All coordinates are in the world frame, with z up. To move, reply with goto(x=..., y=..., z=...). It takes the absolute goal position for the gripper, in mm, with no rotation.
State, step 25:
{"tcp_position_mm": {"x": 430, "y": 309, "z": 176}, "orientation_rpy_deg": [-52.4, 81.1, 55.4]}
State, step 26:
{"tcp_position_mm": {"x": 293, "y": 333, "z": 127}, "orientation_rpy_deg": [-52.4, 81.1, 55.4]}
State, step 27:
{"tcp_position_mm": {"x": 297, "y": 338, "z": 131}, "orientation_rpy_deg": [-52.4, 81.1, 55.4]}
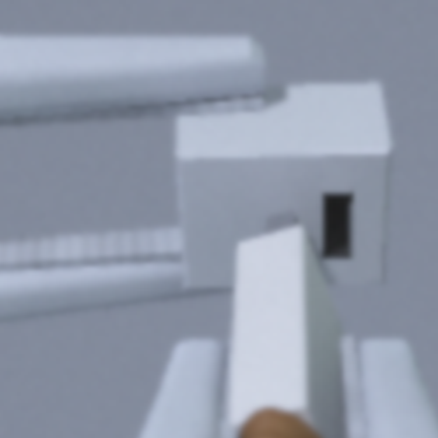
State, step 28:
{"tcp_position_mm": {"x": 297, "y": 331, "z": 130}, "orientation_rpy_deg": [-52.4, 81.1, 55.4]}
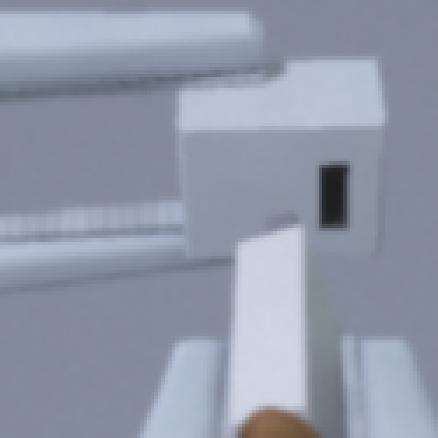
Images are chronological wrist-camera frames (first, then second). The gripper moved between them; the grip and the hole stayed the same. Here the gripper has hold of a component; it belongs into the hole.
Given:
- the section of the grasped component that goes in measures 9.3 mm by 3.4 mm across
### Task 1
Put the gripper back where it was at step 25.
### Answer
goto(x=430, y=309, z=176)

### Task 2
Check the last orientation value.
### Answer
[-52.4, 81.1, 55.4]
